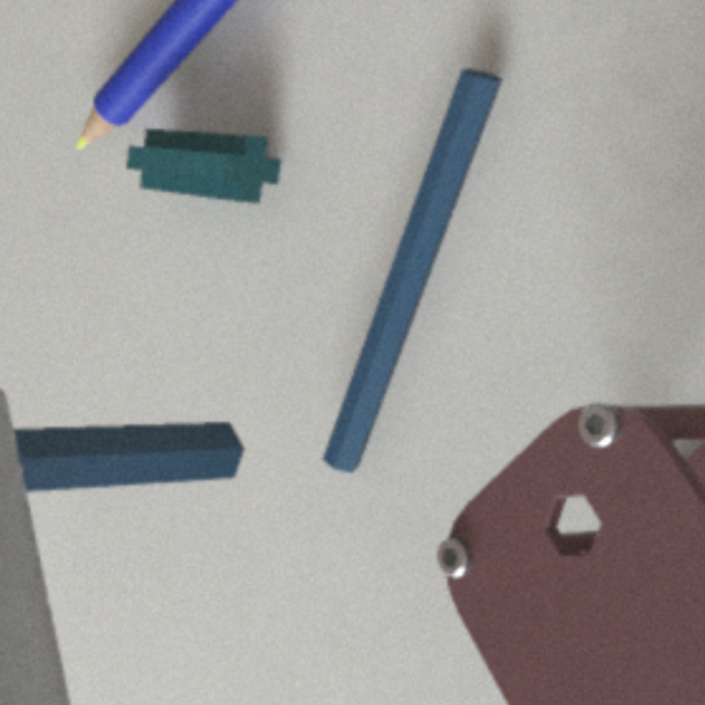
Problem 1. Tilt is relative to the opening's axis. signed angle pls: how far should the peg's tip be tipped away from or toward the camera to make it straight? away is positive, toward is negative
-9.7°
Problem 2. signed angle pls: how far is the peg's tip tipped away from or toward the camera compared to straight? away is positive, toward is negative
+9.7°
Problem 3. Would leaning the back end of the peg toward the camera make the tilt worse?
Yes
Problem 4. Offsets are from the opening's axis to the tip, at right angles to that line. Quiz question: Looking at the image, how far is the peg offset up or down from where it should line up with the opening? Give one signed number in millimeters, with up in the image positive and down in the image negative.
+12 mm
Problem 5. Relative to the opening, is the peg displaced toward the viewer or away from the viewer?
Toward the viewer
